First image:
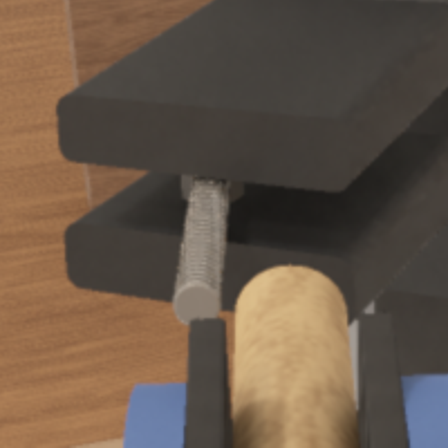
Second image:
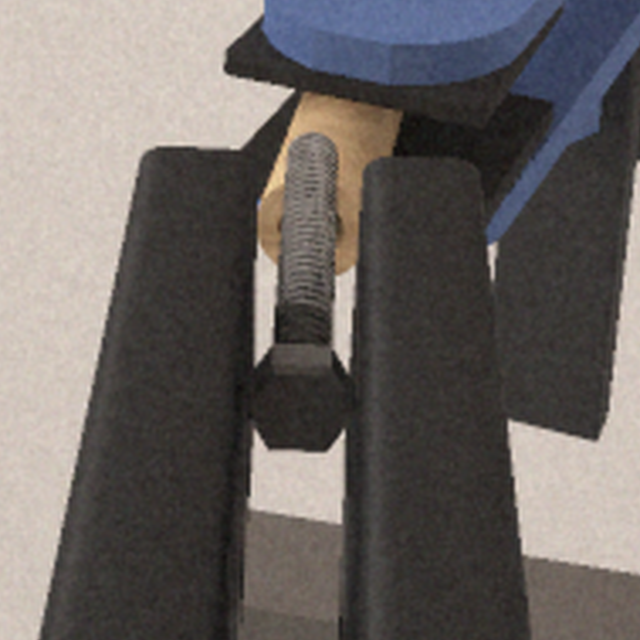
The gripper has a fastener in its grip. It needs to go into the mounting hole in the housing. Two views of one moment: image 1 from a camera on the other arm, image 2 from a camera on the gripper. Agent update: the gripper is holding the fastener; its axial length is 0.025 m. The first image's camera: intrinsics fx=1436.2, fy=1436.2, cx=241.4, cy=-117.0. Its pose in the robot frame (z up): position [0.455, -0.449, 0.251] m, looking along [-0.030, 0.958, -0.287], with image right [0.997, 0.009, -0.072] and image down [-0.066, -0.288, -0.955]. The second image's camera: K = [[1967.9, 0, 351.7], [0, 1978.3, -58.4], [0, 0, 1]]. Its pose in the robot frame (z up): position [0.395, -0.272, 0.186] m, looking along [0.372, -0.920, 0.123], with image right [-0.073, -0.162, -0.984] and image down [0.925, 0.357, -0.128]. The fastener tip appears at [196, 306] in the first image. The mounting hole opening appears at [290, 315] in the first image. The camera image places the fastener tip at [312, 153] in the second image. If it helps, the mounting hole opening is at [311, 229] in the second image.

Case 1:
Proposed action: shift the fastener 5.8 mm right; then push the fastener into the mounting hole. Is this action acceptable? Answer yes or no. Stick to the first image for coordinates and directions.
No. Swing the fastener's back end 8° towards the camera, pivoting on its tip. Then make that move, and guide it straight in.
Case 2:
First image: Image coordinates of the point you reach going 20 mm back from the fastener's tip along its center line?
[210, 193]
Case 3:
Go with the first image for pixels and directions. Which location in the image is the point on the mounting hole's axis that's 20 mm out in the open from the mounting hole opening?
[284, 163]
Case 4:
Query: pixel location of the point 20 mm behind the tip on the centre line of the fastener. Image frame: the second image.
[302, 351]
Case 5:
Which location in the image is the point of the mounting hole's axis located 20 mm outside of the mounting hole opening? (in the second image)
[245, 429]
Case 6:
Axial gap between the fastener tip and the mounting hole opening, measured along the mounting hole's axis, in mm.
1.5 mm
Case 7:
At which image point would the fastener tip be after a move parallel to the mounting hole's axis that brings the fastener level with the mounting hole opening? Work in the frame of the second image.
[316, 141]
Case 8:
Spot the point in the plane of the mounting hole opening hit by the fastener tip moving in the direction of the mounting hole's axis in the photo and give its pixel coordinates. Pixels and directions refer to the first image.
[195, 319]
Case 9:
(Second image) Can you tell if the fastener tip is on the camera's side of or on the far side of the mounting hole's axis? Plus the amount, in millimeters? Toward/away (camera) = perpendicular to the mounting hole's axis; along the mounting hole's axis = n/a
camera's side, 5.7 mm
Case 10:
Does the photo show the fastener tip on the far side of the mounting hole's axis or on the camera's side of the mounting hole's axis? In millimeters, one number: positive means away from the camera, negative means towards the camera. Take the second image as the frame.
-5.7
